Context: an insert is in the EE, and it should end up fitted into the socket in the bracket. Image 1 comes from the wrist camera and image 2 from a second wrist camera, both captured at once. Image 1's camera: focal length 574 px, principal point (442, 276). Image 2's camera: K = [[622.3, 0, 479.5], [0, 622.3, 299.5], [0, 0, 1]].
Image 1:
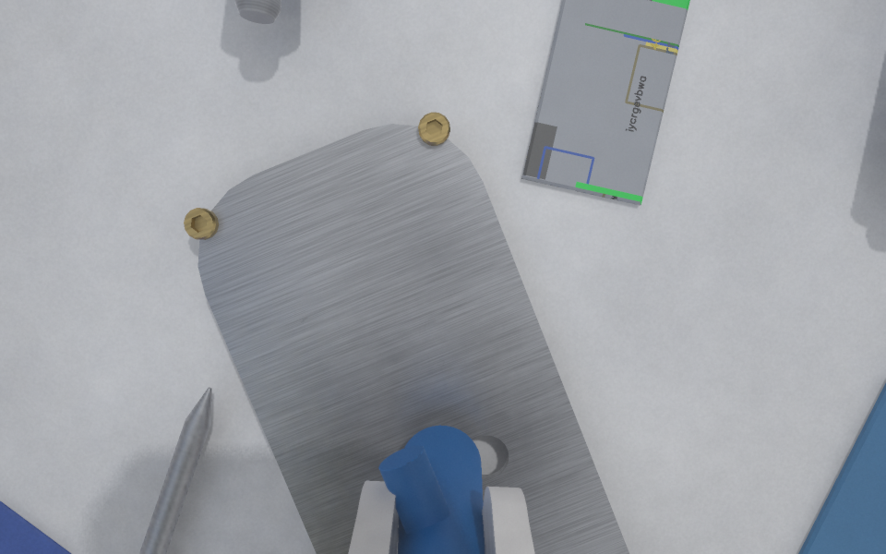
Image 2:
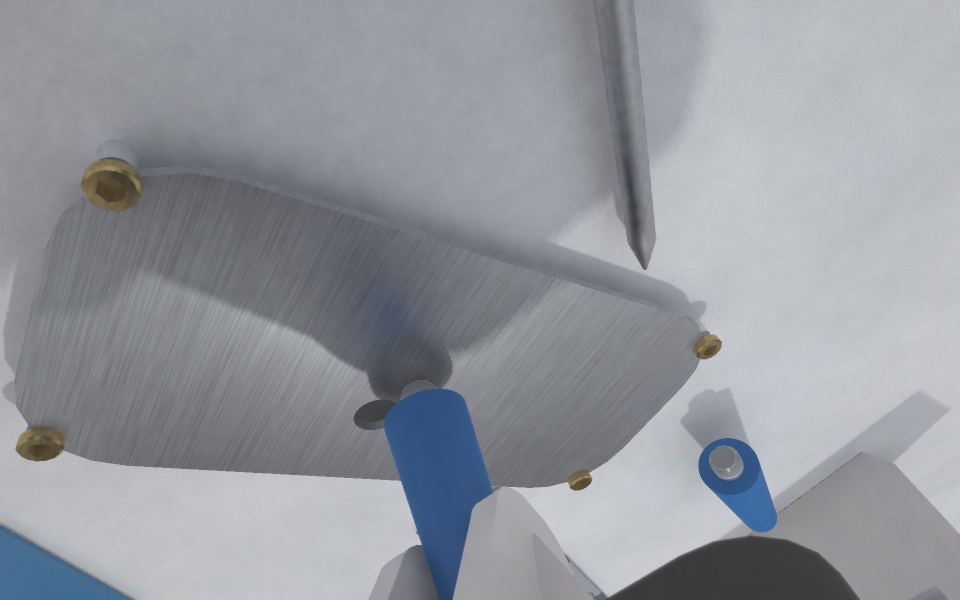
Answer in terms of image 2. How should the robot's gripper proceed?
Move the insert 9 mm left and 4 mm away from the camera. Then slide it straight in.
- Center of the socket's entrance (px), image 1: (486, 457)
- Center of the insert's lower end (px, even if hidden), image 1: (440, 452)
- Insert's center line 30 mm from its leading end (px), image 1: (441, 520)
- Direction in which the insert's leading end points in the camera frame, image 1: [-0.01, -0.06, 1.00]
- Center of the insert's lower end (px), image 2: (417, 391)
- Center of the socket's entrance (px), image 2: (377, 415)
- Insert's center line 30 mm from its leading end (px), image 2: (459, 525)
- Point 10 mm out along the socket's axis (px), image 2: (387, 455)
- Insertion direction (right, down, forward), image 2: [-0.31, -0.65, 0.70]
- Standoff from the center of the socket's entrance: 1 mm
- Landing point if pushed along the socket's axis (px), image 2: (417, 389)
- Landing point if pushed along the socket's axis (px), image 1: (440, 452)
